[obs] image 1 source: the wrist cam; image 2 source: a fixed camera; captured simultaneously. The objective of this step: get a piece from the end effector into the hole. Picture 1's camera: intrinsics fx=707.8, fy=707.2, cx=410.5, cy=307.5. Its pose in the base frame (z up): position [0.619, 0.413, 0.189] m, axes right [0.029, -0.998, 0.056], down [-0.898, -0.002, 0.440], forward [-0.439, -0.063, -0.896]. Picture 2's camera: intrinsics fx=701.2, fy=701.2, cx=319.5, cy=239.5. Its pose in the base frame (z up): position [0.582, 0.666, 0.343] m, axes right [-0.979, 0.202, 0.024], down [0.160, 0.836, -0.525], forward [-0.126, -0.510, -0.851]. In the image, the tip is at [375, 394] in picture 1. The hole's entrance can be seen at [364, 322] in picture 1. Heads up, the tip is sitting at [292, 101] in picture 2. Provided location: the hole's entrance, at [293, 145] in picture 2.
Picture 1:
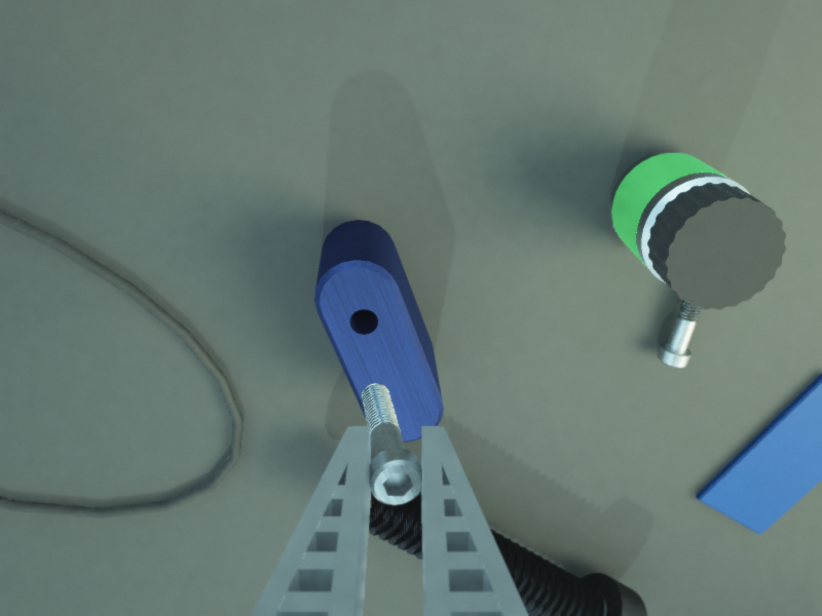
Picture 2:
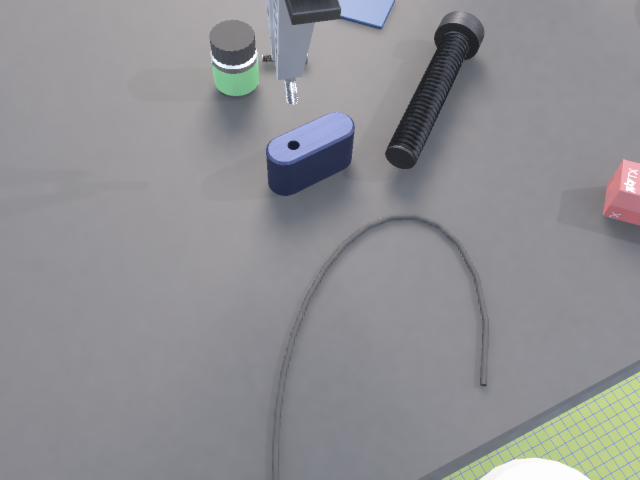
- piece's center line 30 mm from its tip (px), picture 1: [397, 483]
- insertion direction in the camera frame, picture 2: [-0.02, 0.52, 0.85]
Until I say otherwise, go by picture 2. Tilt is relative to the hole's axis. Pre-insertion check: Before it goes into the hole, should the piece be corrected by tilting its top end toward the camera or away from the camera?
Its top end should be tilted 6° toward the camera.
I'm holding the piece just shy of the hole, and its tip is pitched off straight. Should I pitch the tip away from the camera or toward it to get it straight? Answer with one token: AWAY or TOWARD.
AWAY
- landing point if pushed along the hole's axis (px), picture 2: [292, 141]
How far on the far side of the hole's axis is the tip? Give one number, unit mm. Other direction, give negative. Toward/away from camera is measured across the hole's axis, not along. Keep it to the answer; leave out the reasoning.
2.4
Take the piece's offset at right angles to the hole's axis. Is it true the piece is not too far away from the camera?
No
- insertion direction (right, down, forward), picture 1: [-0.06, -0.44, 0.90]
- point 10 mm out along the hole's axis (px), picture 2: [293, 133]
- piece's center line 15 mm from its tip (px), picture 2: [289, 79]
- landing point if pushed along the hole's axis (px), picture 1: [373, 322]
